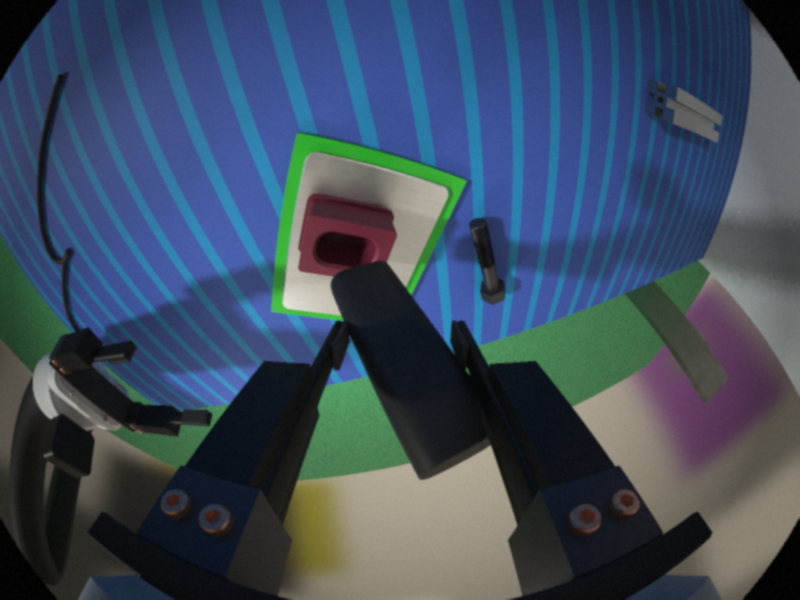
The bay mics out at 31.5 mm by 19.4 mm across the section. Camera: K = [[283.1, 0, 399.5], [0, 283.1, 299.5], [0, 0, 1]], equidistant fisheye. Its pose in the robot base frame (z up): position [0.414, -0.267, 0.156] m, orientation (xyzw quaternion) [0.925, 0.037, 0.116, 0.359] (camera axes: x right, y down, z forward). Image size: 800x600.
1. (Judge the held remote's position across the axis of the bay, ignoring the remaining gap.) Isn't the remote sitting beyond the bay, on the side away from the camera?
Yes

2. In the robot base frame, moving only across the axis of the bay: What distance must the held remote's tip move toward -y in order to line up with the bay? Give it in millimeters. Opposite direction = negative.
-4.9

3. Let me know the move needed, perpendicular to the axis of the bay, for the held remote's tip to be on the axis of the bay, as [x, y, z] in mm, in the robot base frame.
[-7.0, 4.9, 0.0]

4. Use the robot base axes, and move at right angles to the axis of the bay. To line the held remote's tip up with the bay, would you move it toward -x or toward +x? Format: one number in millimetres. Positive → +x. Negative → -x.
-7.0

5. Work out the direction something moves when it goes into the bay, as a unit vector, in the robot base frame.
[0.00, 0.00, -1.00]

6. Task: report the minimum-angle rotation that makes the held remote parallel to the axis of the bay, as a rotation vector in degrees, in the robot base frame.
[3, -14, 0]

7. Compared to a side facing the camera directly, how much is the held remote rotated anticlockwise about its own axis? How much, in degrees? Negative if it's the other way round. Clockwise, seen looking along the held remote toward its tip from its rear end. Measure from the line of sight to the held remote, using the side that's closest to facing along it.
-17

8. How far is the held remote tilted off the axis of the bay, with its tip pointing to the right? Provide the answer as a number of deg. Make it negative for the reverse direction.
-14

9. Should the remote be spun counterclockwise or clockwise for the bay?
Clockwise

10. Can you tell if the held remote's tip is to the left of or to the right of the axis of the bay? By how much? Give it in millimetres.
Right, 6.2 mm

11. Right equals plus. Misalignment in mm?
6.2 mm

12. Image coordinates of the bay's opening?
(346, 252)

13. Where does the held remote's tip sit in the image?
(361, 280)

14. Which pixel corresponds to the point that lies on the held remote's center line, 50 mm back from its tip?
(406, 358)

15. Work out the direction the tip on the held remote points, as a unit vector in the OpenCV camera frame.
[-0.42, -0.62, 0.67]

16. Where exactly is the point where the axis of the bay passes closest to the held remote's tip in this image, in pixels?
(347, 272)

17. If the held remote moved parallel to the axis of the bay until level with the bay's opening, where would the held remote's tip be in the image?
(358, 260)
